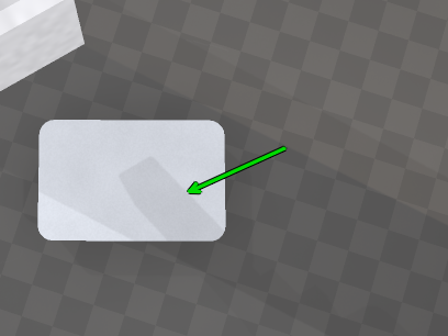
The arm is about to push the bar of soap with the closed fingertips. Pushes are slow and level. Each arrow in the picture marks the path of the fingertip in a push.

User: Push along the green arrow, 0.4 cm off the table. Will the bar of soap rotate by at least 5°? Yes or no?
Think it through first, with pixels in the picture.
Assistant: The push goes from (284, 148) to (189, 191).
In the picture, it goes mostly left.
The center of mass is at (130, 180).
The push's line passes below the center of mass.
Pushing left, below the center of mass, turns it clockwise.
Answer: Yes
